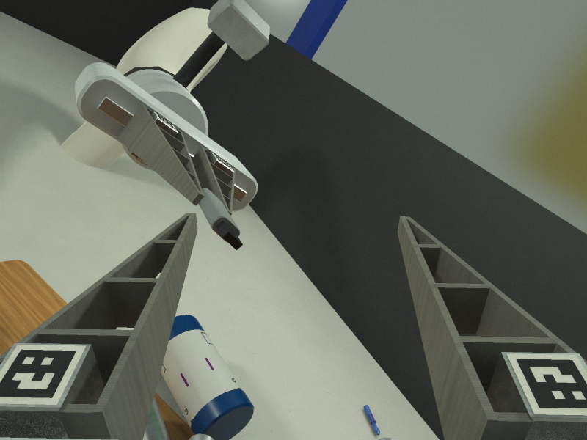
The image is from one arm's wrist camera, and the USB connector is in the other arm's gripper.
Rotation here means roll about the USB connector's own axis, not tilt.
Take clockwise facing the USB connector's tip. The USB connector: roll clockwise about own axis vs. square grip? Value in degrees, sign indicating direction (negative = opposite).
10.9

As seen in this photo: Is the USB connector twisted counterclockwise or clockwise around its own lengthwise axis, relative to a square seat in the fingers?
Clockwise
